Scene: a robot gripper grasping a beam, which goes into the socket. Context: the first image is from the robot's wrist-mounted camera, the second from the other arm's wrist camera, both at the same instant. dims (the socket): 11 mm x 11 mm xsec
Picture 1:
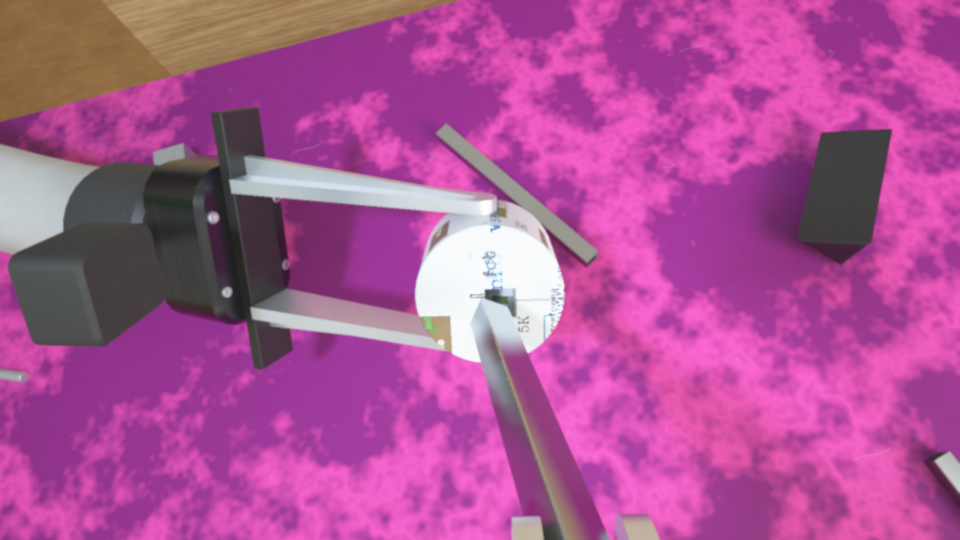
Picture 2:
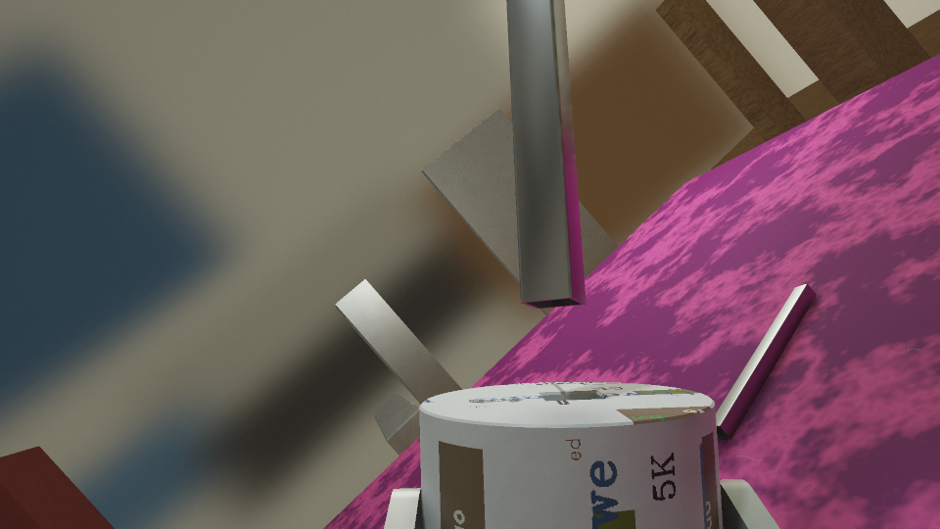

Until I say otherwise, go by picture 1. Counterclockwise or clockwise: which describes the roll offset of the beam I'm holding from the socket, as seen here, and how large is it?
Clockwise, 25°.

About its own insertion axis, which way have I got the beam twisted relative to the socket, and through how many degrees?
Clockwise, through 25 degrees.

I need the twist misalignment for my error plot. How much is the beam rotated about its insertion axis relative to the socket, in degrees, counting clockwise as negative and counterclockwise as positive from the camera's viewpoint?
-25°

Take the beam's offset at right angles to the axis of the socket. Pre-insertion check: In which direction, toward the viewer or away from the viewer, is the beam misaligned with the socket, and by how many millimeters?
Toward the viewer, 3 mm

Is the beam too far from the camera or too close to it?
Too close to the camera, by 3 mm.

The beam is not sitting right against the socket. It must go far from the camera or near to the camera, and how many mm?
Far from the camera, by 3 mm.

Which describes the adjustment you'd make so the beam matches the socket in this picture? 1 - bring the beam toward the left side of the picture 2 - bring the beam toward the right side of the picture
2

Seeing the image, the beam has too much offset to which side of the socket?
The left

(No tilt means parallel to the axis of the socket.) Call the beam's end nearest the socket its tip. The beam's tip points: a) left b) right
a

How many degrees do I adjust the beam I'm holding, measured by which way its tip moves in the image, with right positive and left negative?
8°

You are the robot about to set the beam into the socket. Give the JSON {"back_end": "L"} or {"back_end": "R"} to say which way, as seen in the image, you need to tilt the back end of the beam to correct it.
{"back_end": "L"}
